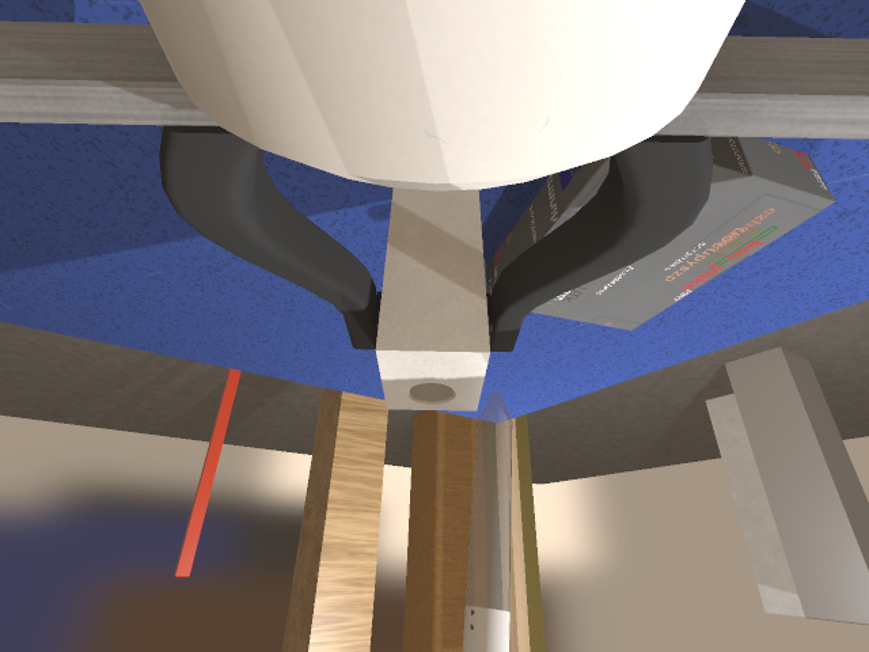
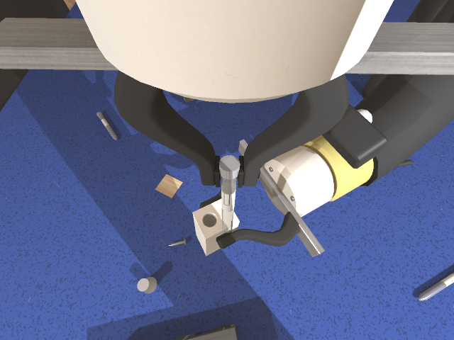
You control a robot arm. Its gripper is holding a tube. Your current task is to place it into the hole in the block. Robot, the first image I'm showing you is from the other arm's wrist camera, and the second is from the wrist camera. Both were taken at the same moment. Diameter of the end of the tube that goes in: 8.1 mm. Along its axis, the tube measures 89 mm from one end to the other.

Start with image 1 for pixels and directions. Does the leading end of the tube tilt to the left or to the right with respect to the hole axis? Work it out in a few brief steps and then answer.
Leading end at [495, 393]
30 mm back along its center line: [490, 527]
If it were straight, that would be at [505, 527]
The difference has a component of 15.2 px to the left
At about 4.96 px/mm, that's 15.2 / 4.96 = 3.1 mm
Its rear end leans asin(3.1 / 30) = 6° that way, so its leading end points to the right
So: right
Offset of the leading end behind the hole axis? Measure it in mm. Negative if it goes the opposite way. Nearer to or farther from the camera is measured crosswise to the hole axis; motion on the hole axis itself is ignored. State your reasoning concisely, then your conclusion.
Image 1: leading end at [495, 393], hole at [431, 394]
Image 2: leading end at [227, 231], hole at [209, 219]
Let g be the gap along the axis, d the offset away from image 1's camera, and s the offset to the right in image 1
s ≈ 16.1 mm
In image 1 it looks -0.6 mm out along the axis: 0.9 g + 0.43 d - 0.03 s = -0.6
In image 2 it looks 13.9 mm across the axis (right is positive): -0.84 d + 0.54 s = 13.9
Solving: g = 2.8 mm, d = -6.2 mm
So: -6.2
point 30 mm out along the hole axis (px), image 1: [429, 518]
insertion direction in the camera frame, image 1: [0.01, -0.82, 0.57]
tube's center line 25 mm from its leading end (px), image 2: [227, 218]
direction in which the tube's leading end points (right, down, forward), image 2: [-0.01, 0.59, 0.81]
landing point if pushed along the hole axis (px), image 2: [226, 232]
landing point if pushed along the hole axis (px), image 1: [495, 382]
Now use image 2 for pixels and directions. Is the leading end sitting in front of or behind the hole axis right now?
in front
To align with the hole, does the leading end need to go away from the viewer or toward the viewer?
away
